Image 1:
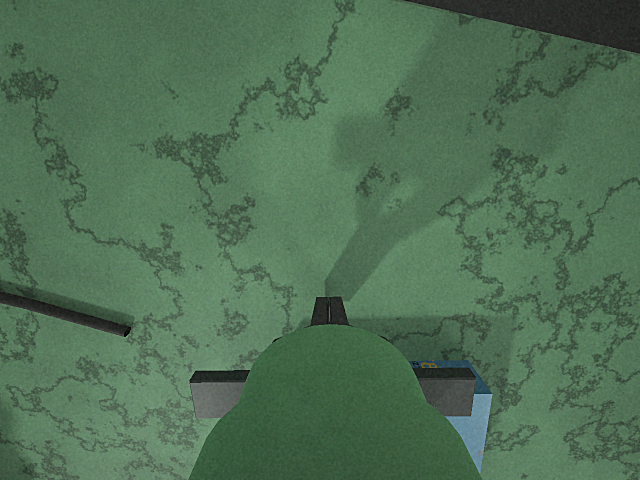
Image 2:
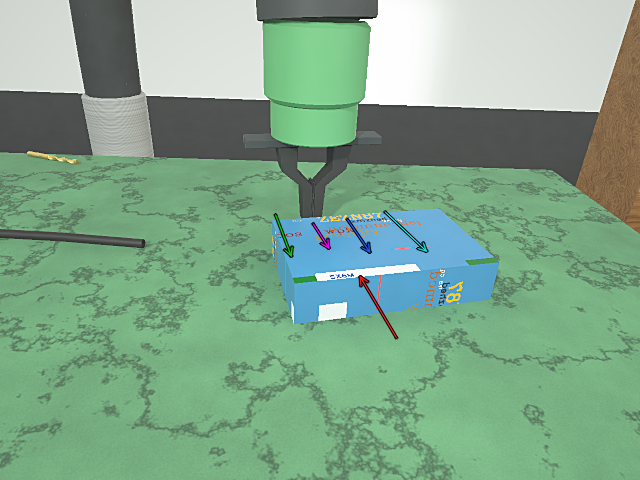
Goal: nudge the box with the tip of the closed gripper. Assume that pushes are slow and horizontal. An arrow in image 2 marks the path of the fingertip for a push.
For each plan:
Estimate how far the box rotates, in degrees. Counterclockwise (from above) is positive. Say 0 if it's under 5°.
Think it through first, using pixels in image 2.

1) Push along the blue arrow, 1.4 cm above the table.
Center of mass: [376, 258]
Path: [347, 219] to [369, 251]
Looking along the push, its line passes 0.2 cm right of the center of mass.
That leaves almost no lever to turn it.
Answer: 0
